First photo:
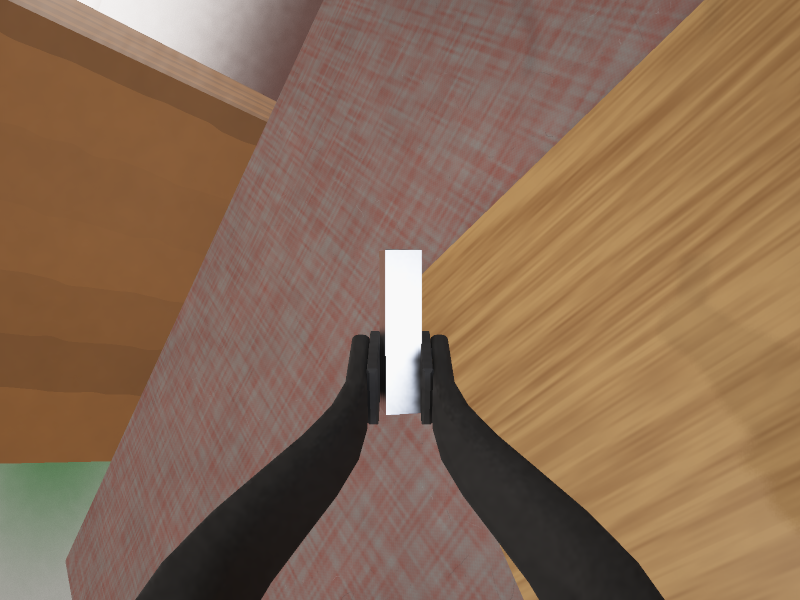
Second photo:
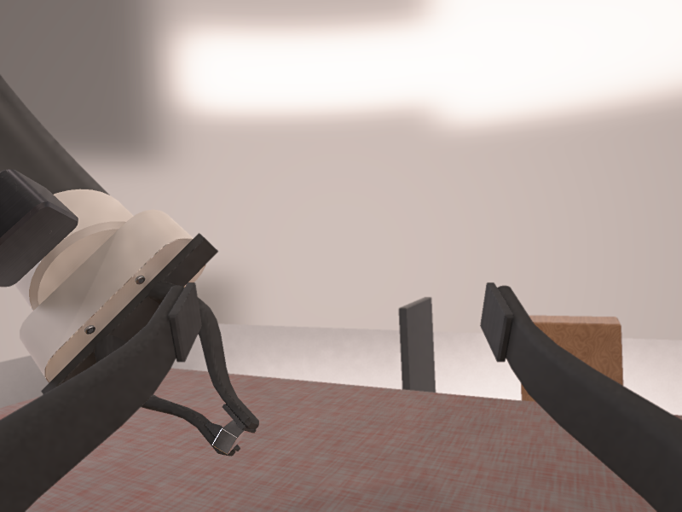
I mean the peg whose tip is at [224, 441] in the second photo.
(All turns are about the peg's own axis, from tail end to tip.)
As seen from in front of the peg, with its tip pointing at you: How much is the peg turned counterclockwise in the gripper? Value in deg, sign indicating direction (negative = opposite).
11.9
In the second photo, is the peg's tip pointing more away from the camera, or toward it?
toward
